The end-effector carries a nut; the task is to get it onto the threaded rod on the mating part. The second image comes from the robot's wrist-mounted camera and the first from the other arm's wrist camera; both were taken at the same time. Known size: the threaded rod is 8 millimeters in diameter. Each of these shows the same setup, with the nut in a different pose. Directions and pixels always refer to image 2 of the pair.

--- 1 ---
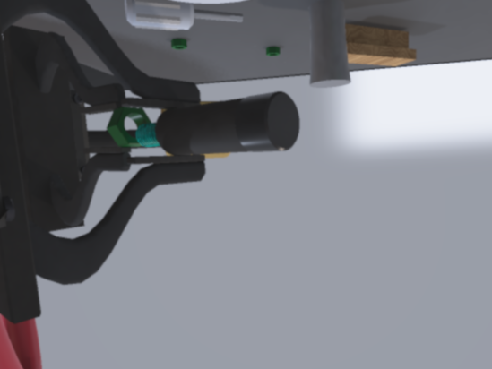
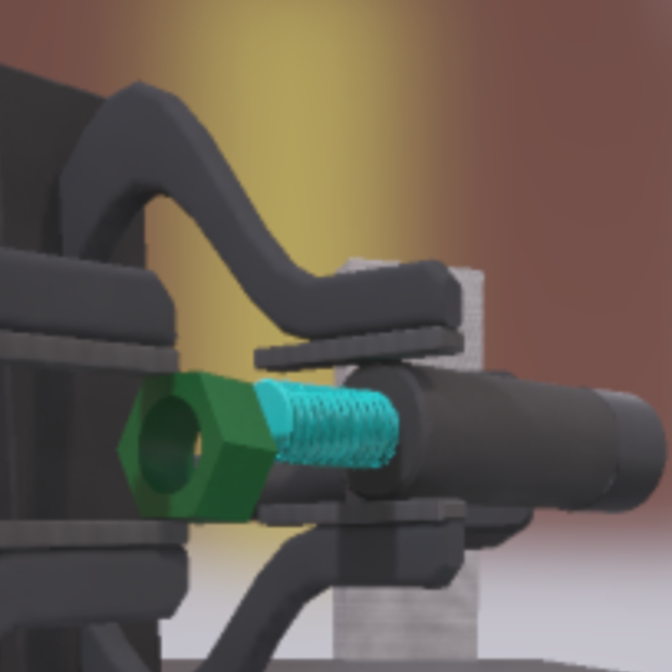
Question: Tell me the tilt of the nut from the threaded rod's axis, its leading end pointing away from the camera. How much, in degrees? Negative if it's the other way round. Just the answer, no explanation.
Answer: +1

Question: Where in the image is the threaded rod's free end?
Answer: [263, 420]

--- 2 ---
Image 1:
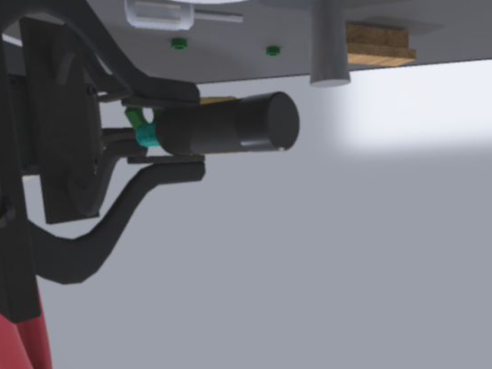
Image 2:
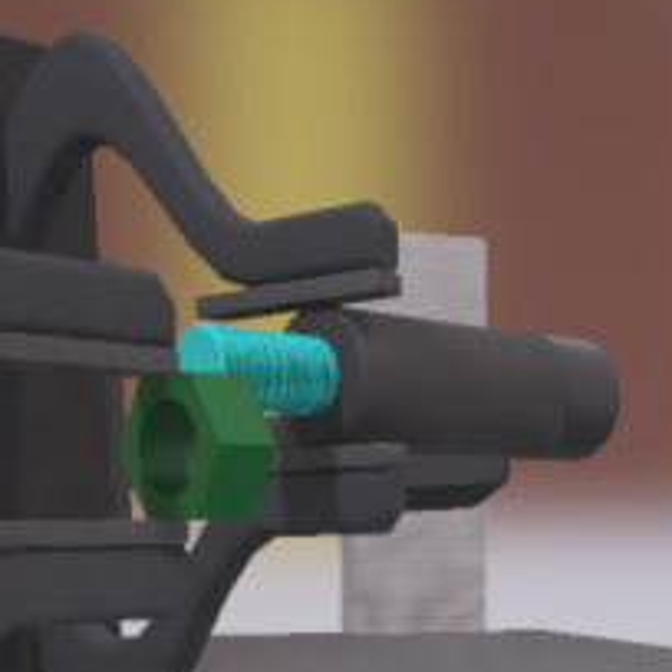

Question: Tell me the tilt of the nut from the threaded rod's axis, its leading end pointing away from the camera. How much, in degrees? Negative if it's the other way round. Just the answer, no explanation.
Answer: 0

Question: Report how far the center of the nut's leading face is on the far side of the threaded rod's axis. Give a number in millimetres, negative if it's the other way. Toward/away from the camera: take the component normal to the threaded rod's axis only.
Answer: -6

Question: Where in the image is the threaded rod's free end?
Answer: [196, 365]
